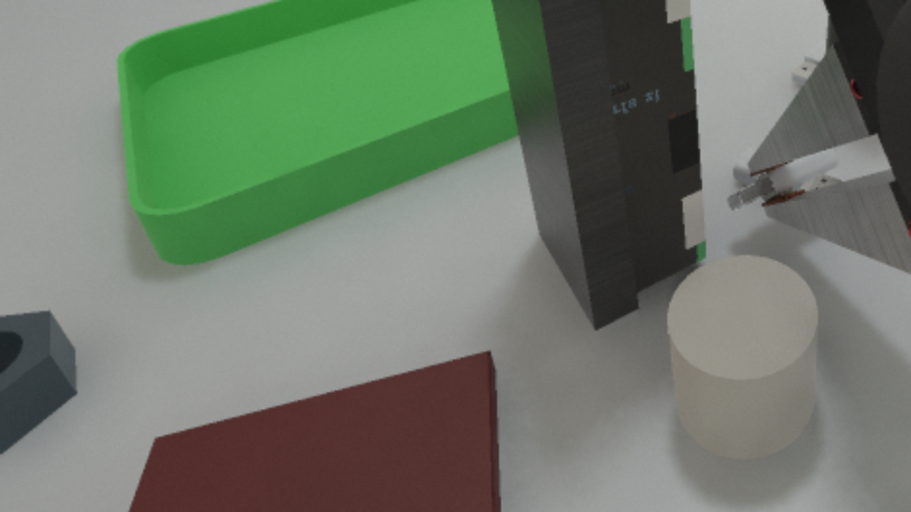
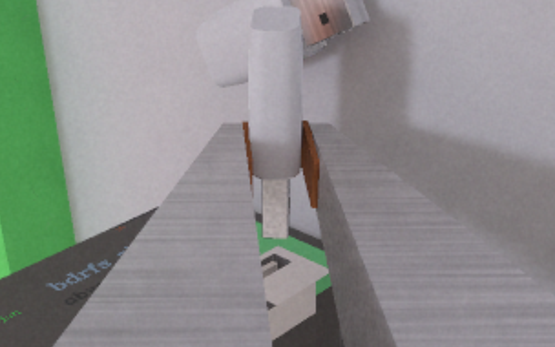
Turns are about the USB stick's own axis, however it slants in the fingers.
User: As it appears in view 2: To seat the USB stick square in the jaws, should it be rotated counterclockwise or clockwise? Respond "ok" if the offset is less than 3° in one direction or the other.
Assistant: Counterclockwise

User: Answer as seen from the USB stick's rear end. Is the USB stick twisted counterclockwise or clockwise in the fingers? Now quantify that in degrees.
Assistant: Clockwise, 6.8°
